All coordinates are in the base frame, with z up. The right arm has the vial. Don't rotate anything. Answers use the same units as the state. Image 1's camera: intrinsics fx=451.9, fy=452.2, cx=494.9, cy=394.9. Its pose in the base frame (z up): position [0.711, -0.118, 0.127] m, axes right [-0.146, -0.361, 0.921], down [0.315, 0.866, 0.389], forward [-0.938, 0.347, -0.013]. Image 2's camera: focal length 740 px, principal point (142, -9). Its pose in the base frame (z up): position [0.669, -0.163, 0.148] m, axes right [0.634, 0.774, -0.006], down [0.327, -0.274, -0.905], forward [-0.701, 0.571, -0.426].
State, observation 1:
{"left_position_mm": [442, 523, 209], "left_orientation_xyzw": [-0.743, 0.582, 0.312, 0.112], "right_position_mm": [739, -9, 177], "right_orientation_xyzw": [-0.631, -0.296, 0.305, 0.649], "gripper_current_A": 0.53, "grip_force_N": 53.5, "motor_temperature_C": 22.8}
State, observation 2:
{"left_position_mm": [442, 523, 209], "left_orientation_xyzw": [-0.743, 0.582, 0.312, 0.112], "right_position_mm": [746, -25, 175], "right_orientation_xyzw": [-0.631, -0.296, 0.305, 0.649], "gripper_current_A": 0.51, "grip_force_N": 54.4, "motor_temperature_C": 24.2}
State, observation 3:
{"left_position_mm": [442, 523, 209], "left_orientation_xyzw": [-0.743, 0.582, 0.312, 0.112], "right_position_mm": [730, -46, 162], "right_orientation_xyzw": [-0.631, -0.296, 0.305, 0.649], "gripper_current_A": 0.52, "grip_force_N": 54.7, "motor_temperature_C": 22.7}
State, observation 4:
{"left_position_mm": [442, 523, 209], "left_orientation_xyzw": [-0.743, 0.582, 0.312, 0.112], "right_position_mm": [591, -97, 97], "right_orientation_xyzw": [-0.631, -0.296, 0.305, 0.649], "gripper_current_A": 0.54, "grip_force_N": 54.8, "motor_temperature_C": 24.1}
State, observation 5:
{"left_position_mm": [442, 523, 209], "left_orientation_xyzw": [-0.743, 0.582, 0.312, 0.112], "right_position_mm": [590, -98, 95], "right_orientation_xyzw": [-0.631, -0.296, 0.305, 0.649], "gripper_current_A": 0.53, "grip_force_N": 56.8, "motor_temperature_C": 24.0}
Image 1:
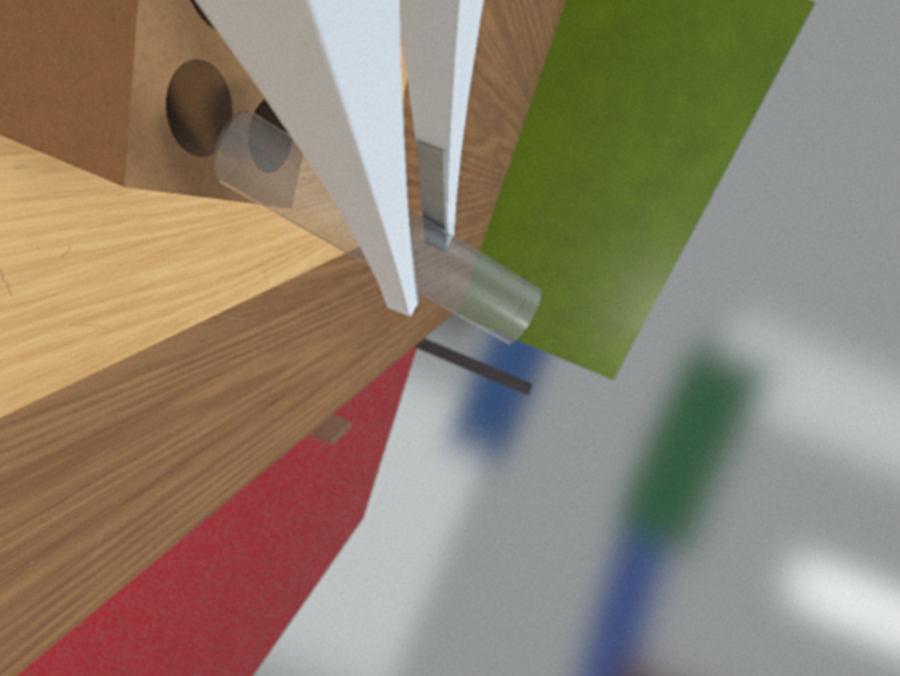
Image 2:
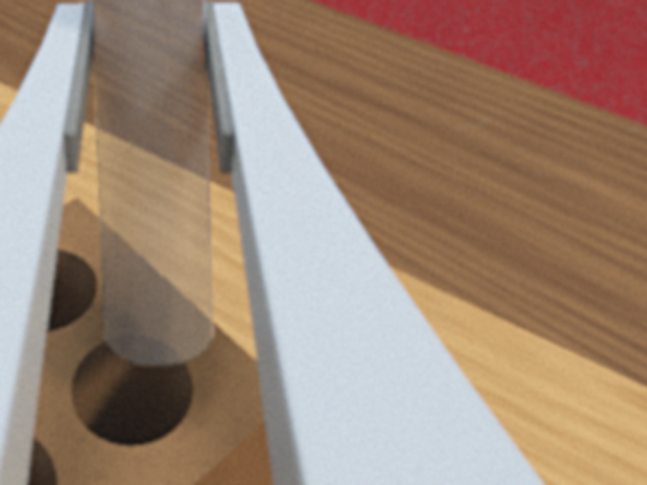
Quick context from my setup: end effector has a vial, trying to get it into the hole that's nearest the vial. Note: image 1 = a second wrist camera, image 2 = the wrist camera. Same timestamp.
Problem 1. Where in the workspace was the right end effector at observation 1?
[739, -9, 177]
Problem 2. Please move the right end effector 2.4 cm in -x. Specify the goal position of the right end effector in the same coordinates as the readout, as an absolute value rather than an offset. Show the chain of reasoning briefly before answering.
Now at [590, -98, 95]
Move by [-24, 0, 0]
x: 590 - 24 = 566
y: -98 + 0 = -98
z: 95 + 0 = 95
=> [566, -98, 95]
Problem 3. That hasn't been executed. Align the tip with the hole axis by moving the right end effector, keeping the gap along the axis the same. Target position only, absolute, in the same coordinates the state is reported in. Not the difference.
[588, -102, 95]
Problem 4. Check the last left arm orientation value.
[-0.743, 0.582, 0.312, 0.112]
